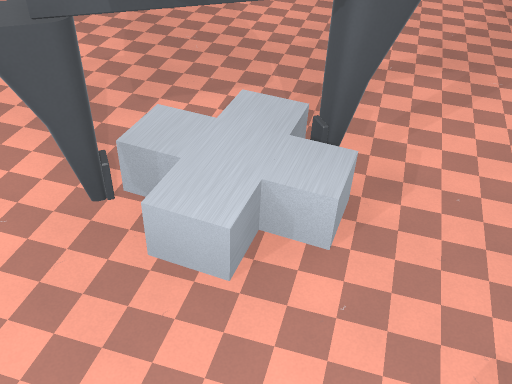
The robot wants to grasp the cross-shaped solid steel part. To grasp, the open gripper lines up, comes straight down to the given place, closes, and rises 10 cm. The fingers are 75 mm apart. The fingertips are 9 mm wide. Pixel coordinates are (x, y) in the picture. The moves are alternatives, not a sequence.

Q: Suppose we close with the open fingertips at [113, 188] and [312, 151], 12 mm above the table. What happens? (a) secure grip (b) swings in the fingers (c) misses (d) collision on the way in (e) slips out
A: a

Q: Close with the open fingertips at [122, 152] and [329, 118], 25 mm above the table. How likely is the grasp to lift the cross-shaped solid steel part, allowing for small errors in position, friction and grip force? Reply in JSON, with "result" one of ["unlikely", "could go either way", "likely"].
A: {"result": "unlikely"}

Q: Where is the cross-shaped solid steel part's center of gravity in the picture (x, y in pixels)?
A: [236, 171]
